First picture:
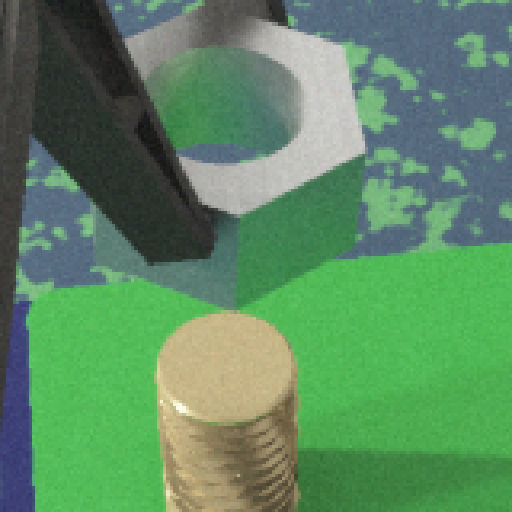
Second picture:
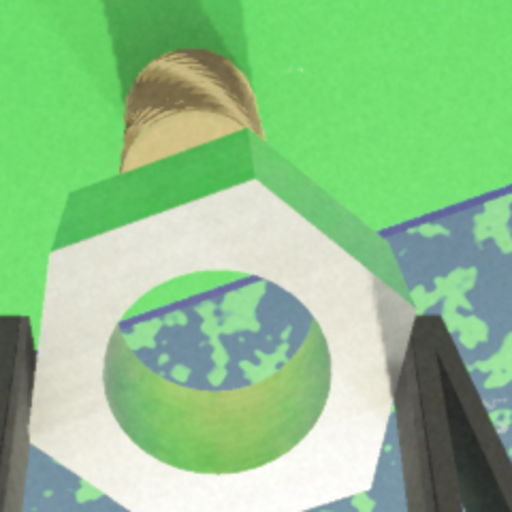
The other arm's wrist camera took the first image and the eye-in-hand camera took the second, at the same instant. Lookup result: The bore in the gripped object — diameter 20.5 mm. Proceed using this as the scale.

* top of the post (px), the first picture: (226, 363)
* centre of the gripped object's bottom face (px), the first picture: (218, 200)
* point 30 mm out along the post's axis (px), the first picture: (219, 216)
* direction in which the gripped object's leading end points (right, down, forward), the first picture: [-0.05, 0.75, 0.65]
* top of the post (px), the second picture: (196, 185)
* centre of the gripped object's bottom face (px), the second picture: (215, 302)
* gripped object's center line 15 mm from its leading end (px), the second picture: (217, 366)
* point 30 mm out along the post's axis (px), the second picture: (203, 287)
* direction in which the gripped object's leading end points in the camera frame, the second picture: [-0.01, -0.42, 0.91]
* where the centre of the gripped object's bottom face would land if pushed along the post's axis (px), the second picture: (204, 184)
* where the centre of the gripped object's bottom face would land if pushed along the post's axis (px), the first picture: (225, 370)
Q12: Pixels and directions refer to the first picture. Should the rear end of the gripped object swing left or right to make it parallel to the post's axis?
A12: left
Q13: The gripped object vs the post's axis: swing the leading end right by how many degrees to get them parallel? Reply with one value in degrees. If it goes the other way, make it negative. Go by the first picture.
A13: 3
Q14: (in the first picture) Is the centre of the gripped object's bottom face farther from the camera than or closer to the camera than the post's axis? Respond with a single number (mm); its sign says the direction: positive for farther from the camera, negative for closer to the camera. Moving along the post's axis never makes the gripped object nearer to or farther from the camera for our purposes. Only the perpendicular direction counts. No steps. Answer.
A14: -1.1
